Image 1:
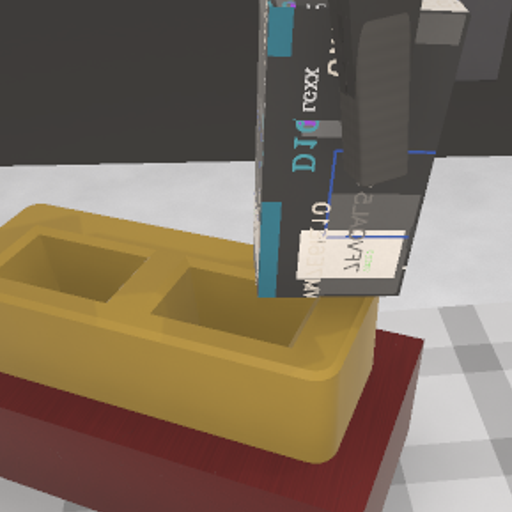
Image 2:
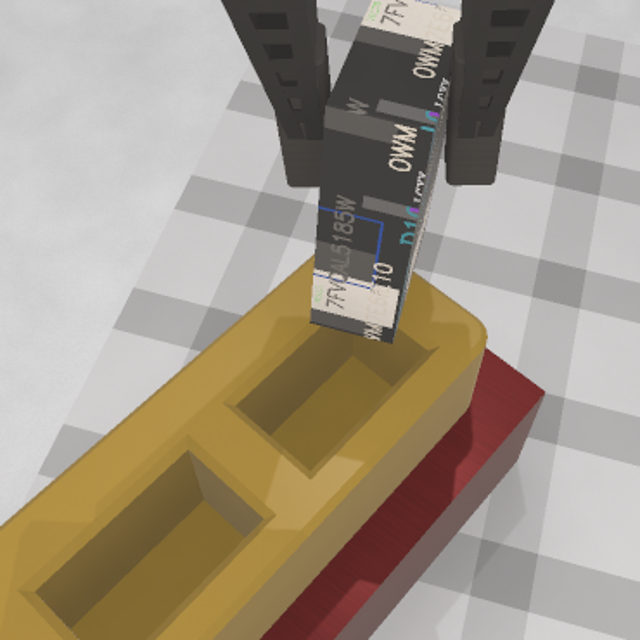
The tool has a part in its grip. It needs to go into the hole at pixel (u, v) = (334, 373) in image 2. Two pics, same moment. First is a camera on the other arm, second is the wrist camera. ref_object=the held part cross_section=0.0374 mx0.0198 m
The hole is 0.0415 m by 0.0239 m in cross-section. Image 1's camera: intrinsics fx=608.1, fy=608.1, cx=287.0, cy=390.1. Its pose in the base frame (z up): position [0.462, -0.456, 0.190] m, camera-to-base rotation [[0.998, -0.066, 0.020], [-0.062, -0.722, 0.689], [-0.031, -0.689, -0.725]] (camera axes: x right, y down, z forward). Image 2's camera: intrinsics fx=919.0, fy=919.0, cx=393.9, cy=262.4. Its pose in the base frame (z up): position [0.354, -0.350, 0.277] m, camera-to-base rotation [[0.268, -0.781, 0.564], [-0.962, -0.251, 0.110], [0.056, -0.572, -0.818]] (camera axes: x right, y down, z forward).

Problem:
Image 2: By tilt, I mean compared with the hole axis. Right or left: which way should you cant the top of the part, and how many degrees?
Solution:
Left, 3 degrees
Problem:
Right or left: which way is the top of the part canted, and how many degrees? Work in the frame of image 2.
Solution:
Right, 3 degrees
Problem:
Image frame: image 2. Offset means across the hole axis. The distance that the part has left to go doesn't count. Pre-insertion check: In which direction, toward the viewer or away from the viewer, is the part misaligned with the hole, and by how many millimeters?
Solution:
Away from the viewer, 23.8 mm
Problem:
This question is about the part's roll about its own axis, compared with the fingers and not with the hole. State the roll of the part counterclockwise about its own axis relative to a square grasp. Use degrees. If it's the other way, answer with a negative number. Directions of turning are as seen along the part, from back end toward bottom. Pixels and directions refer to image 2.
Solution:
-14
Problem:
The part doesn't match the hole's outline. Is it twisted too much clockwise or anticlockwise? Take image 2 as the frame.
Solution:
anticlockwise
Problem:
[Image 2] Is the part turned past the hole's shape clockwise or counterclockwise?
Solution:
counterclockwise
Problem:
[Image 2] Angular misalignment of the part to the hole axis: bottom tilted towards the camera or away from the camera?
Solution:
towards
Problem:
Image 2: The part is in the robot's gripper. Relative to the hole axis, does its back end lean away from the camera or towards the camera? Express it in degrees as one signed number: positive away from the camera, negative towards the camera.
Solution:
5
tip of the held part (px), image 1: (323, 274)
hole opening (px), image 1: (234, 298)
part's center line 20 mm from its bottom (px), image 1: (332, 208)
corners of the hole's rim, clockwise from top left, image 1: (188, 261), (318, 288), (287, 341), (148, 308)
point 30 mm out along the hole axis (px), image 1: (222, 200)
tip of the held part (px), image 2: (370, 274)
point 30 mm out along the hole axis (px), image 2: (334, 305)
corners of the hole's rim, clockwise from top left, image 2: (234, 402), (355, 290), (428, 346), (310, 467)
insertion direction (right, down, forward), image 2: [-0.06, 0.57, 0.82]
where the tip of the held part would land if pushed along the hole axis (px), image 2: (369, 290)
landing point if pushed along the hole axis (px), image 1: (323, 295)
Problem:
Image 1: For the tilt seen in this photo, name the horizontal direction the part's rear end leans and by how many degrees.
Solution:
Right, 5°
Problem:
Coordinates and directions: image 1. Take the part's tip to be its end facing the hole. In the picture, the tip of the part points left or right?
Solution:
left
